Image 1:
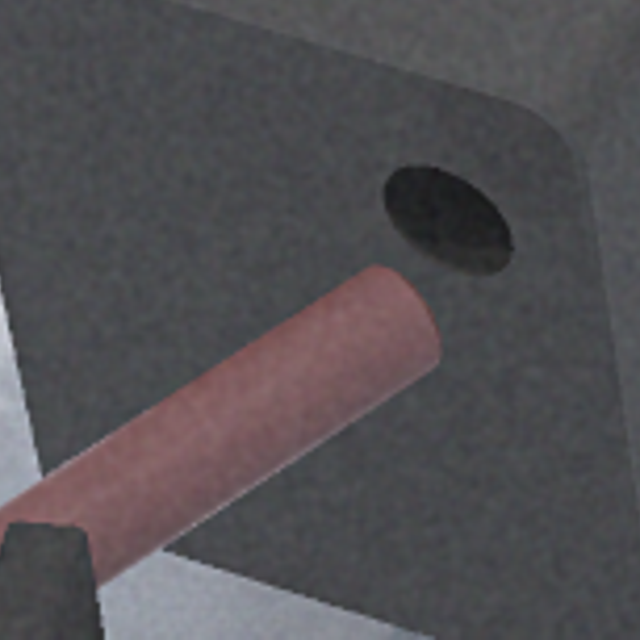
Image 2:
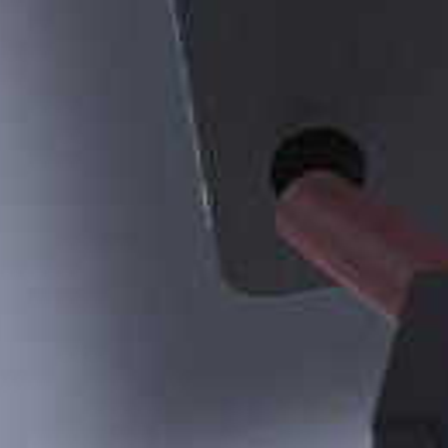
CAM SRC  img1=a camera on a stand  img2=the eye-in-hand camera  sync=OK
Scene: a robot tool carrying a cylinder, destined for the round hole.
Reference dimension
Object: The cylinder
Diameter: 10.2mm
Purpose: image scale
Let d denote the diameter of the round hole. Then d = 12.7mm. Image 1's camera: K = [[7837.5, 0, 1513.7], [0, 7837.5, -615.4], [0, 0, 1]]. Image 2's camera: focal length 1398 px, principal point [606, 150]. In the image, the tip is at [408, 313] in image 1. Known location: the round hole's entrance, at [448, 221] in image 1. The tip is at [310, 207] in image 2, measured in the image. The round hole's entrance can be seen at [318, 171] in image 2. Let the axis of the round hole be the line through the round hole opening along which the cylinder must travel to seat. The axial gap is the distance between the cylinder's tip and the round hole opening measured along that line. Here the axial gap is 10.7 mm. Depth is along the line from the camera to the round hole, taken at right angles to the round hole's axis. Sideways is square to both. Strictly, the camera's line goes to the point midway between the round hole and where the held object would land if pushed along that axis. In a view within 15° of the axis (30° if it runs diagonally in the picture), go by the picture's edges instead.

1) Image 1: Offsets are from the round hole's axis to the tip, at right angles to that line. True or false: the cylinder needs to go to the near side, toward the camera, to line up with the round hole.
False

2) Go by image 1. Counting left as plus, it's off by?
-1.9 mm

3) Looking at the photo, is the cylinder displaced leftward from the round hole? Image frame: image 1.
No

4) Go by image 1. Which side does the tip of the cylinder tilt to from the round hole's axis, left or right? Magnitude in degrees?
right, 18.9°
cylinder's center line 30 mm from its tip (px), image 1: [121, 500]
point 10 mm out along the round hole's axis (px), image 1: [389, 300]
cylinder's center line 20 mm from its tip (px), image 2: [394, 266]
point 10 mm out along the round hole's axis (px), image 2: [328, 202]
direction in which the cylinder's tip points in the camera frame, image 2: [-0.63, -0.31, 0.71]
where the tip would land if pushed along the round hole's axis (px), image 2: [301, 174]
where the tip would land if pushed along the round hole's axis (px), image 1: [471, 228]
